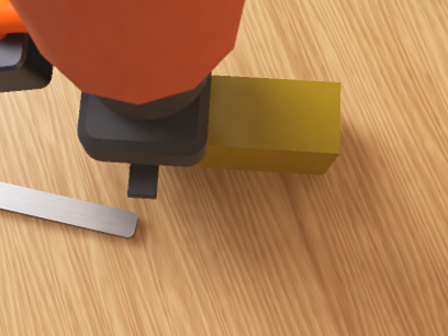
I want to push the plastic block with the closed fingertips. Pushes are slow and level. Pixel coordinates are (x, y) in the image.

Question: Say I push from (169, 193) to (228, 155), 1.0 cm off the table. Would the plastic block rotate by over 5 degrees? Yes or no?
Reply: Yes
